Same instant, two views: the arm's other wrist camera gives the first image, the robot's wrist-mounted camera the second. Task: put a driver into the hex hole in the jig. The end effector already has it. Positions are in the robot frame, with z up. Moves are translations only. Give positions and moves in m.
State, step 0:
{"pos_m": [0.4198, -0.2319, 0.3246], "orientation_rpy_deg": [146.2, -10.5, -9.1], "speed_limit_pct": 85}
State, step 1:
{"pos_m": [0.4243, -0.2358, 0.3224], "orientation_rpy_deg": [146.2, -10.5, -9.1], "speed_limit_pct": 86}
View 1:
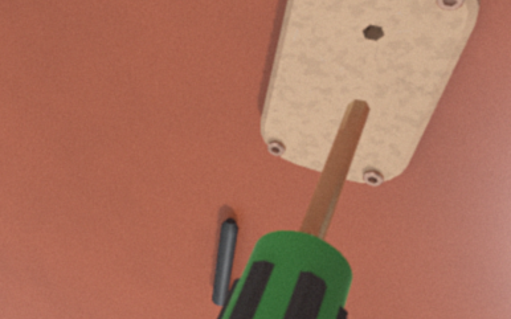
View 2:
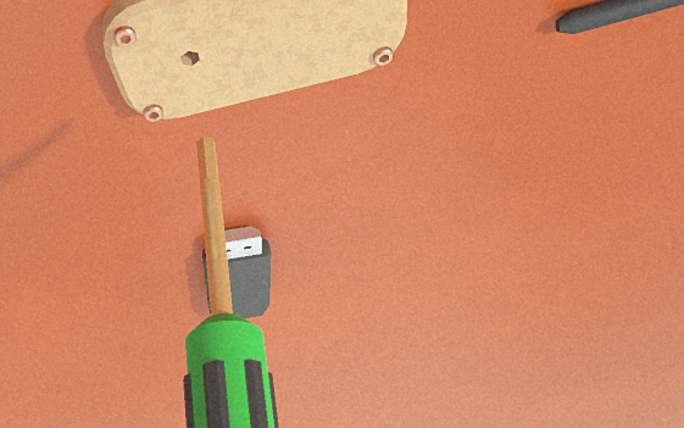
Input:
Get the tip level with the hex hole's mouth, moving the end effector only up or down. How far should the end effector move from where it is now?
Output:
[0.0000, 0.0000, -0.0244]
